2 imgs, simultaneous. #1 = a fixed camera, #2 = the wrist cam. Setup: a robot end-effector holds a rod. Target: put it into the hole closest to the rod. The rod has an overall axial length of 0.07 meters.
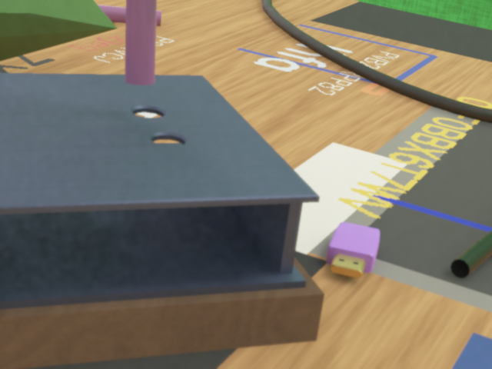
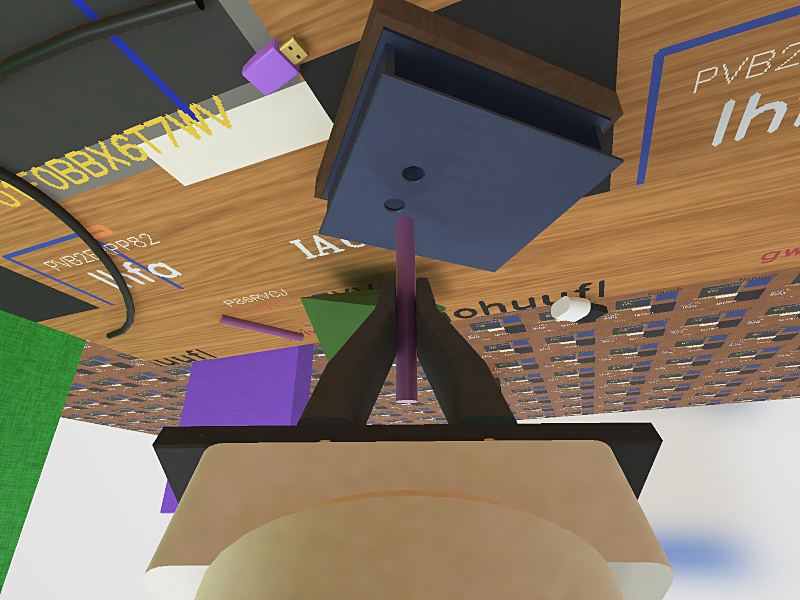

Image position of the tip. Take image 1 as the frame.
[139, 81]

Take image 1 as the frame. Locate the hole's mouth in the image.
[148, 111]

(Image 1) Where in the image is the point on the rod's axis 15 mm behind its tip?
[141, 19]

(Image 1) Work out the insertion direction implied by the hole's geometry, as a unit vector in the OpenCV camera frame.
[-0.12, 0.92, 0.38]

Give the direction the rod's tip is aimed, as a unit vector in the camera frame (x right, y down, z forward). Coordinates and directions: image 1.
[-0.06, 0.95, 0.32]

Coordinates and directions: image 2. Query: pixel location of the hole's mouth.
[394, 205]

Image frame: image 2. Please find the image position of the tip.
[405, 221]

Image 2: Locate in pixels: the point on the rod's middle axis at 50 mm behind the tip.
[406, 344]

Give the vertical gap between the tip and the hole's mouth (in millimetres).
8.6 mm

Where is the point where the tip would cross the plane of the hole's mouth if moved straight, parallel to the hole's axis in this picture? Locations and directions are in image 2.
[404, 204]

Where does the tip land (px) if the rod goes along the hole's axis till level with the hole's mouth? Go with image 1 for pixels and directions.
[137, 115]

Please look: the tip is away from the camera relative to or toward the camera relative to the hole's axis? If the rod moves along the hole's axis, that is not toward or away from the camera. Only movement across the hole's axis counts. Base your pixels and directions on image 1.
toward

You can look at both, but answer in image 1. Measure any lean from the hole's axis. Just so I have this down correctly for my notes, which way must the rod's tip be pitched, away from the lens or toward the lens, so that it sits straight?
Away

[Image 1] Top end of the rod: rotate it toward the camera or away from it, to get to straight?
Toward

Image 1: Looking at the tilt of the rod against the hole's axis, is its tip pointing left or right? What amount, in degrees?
right, 3°
